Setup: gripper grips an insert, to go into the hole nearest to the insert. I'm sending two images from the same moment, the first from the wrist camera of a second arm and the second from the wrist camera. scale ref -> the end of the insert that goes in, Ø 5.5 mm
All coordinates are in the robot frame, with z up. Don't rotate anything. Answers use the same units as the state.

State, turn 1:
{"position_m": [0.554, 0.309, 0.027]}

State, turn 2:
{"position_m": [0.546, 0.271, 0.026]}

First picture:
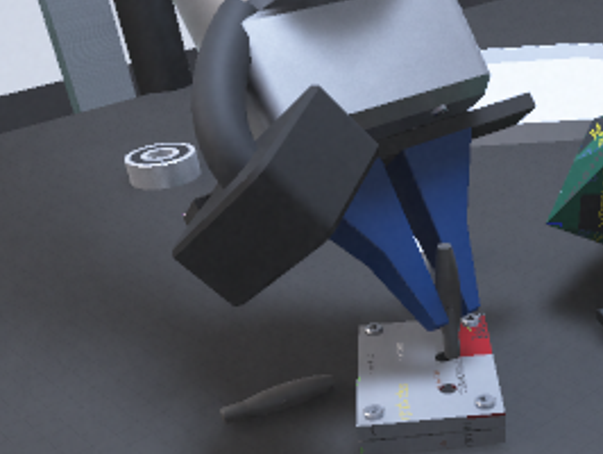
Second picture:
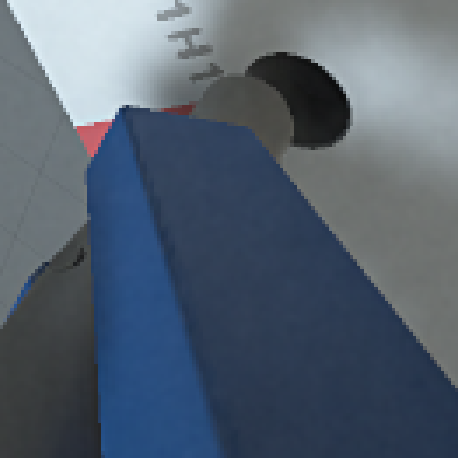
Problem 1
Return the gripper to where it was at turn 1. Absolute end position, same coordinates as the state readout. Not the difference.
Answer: [0.554, 0.309, 0.027]
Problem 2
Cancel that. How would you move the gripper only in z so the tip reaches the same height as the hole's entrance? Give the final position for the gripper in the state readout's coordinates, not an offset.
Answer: [0.546, 0.271, 0.026]
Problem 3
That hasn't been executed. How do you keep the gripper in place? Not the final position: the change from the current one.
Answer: [0.000, 0.000, 0.000]
